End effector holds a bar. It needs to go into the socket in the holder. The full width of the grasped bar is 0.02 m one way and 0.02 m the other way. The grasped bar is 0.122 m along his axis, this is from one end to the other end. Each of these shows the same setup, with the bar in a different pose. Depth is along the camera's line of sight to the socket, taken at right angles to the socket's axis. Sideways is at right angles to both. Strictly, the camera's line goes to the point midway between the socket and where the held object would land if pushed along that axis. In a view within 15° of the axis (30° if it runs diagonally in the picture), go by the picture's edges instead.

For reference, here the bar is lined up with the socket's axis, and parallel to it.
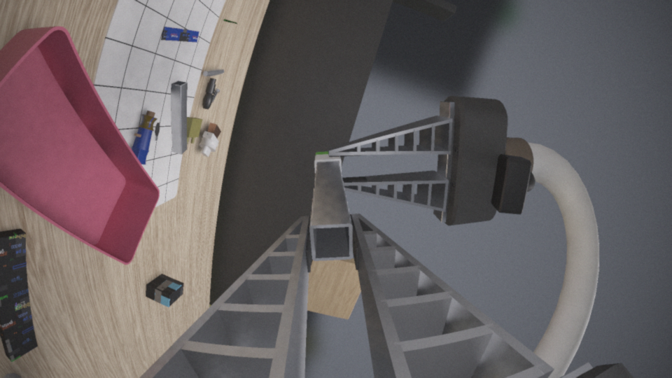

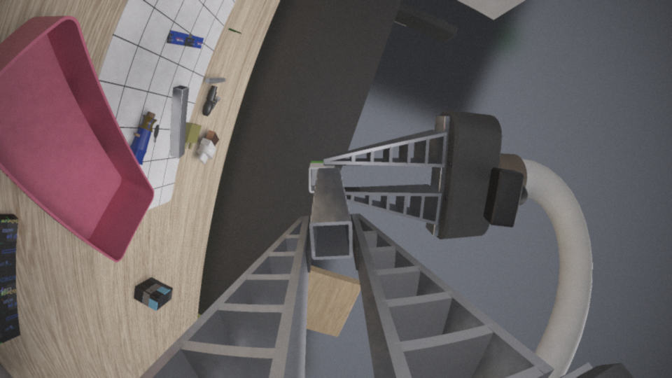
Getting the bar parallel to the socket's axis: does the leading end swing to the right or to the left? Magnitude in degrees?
left, 0.5°

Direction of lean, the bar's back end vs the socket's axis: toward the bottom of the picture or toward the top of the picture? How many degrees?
down, 0.6°

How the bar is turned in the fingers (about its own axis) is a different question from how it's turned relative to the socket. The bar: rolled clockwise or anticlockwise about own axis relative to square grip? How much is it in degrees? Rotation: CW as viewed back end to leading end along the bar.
0.0°

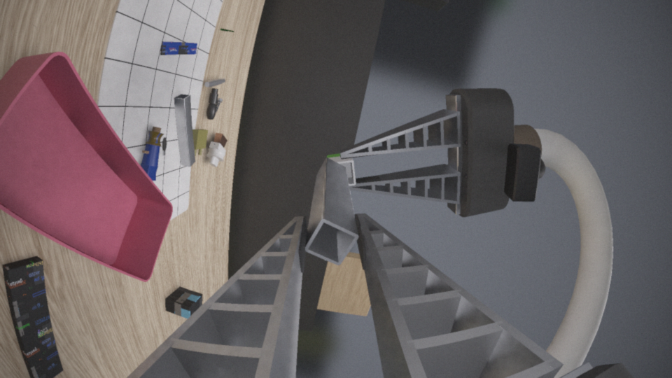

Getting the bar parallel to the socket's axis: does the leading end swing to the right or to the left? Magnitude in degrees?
left, 1.3°

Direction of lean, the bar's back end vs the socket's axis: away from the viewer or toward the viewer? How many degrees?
0.0°

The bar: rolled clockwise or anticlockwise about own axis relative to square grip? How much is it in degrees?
clockwise, 30.6°

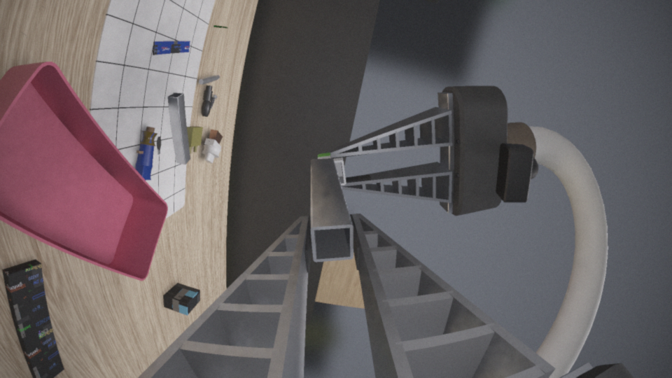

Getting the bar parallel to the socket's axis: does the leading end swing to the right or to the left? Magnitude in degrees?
right, 2.3°

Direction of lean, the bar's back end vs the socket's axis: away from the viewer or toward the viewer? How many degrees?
toward, 0.2°

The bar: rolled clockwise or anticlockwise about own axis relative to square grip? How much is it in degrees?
0.0°

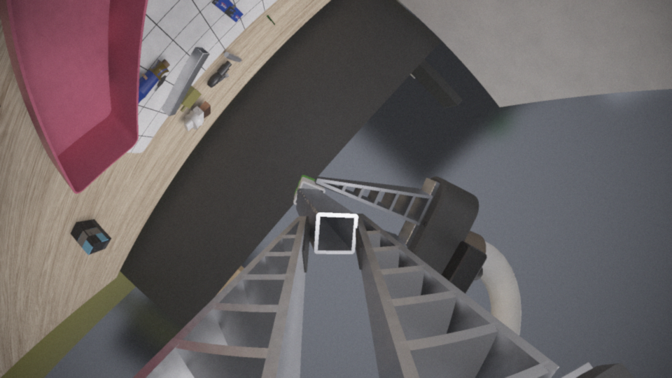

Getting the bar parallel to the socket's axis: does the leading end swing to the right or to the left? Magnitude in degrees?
right, 5.3°

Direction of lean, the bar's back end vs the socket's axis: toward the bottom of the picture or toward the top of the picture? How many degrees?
up, 7.3°

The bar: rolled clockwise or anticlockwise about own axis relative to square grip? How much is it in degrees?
clockwise, 7.3°

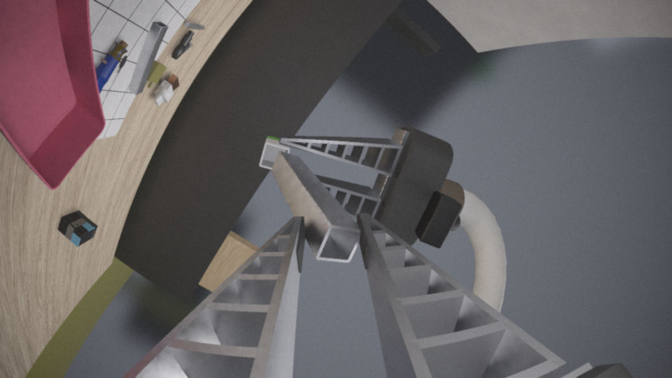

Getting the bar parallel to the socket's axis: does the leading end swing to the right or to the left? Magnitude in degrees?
right, 11.5°

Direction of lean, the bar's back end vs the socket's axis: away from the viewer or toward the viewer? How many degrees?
away, 2.4°

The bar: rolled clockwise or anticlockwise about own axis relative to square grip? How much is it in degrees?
clockwise, 25.7°

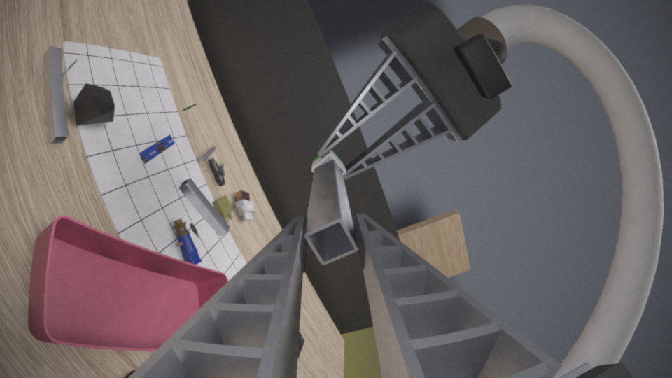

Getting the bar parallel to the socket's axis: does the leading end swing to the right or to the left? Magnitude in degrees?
0.0°

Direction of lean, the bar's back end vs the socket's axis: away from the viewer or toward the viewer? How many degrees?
0.0°

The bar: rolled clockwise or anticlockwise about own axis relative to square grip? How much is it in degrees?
anticlockwise, 23.9°

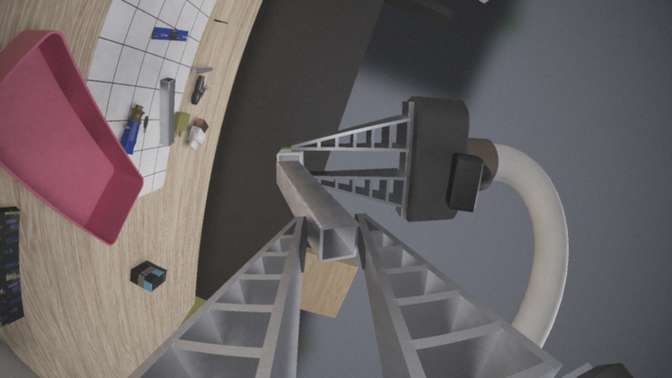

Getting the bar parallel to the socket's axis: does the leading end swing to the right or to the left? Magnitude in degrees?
right, 17.3°

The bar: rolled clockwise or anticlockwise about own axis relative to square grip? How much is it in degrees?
clockwise, 5.8°
